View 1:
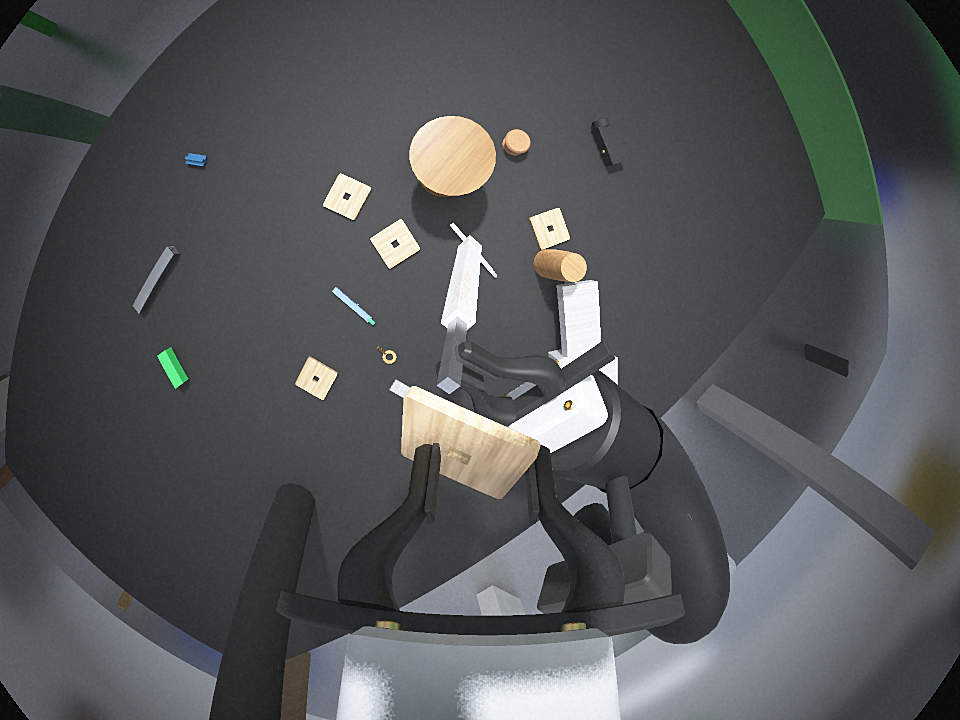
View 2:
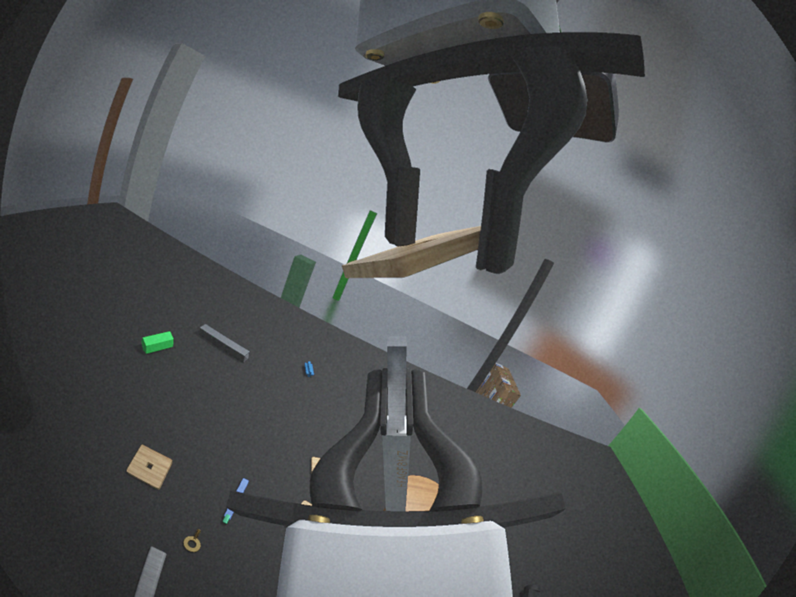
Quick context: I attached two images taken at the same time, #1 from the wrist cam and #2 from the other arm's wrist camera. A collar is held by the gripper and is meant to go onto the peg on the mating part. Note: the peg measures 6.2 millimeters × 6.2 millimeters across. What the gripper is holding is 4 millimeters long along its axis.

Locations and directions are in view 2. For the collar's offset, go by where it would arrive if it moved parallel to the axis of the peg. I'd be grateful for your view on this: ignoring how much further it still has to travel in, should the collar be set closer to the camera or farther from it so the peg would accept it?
farther
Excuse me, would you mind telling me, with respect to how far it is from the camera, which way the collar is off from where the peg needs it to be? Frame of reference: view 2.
Too near the camera
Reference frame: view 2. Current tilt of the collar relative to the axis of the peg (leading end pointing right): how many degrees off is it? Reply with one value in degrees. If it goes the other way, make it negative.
17
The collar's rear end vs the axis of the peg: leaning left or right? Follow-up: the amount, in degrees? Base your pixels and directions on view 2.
17° left
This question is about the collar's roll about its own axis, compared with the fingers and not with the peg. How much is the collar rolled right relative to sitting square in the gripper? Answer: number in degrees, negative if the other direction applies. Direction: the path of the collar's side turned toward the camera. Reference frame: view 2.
-13
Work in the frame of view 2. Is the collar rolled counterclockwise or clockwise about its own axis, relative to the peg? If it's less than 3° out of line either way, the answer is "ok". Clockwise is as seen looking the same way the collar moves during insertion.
Counterclockwise
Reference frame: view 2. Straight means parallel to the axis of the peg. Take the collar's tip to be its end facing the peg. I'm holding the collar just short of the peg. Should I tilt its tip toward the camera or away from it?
Away from the camera.
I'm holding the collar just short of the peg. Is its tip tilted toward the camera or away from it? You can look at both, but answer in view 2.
Toward the camera.
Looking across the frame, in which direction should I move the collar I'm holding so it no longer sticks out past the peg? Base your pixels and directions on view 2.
To the left.
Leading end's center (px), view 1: (464, 444)
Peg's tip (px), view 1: (448, 385)
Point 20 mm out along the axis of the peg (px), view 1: (442, 428)
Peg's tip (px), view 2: (396, 341)
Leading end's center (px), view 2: (425, 257)
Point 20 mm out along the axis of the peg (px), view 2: (397, 282)
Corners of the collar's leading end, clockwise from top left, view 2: (344, 278), (437, 245), (518, 235), (402, 278)
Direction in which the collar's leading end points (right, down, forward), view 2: [0.29, 0.93, 0.22]
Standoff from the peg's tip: 28.6 mm
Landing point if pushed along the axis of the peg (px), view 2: (422, 346)
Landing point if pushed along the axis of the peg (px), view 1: (469, 379)
